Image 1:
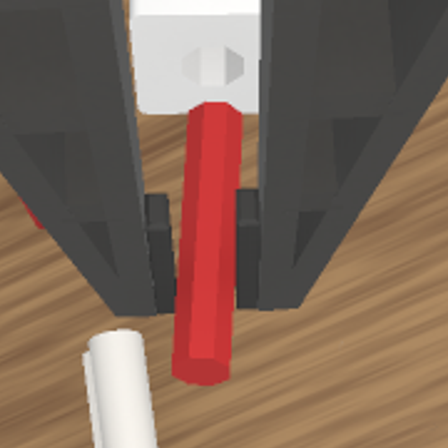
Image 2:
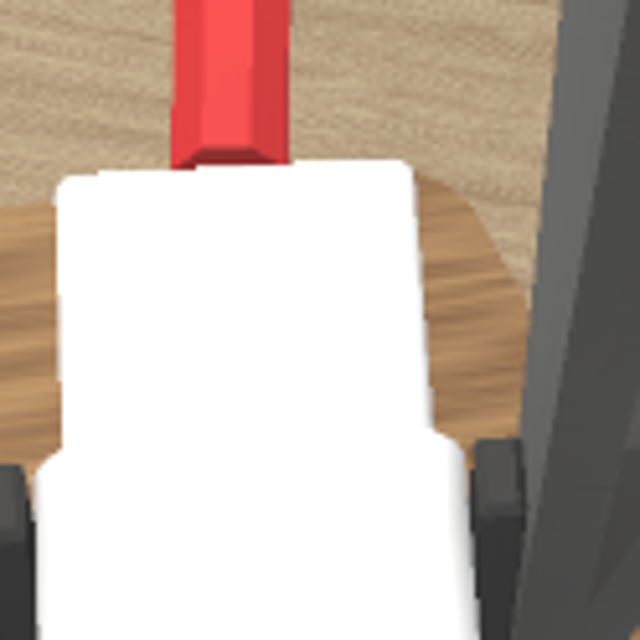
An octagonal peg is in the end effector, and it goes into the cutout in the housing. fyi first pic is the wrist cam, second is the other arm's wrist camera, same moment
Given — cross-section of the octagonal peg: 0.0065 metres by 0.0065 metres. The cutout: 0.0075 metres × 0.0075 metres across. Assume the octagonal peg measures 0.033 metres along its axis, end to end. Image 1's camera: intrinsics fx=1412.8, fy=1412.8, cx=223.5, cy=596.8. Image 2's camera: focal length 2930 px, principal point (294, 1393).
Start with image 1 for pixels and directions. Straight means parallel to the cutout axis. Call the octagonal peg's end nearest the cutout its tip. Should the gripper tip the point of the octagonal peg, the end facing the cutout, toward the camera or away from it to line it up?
Toward the camera
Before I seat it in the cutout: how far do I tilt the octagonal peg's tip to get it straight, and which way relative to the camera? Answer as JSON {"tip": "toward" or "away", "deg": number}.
{"tip": "toward", "deg": 3}
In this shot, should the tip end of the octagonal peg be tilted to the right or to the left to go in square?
It should be tilted to the left.
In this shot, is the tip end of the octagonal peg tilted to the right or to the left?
It's tilted to the right.
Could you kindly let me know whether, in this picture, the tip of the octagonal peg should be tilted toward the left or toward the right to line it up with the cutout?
The tip should be tilted toward the left.
